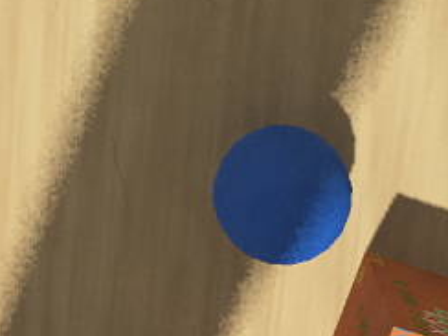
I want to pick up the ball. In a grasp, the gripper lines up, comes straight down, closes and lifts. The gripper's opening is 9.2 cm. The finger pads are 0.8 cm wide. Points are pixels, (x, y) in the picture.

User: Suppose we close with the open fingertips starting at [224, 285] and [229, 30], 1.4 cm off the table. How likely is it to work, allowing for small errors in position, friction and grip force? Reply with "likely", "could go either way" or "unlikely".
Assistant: unlikely
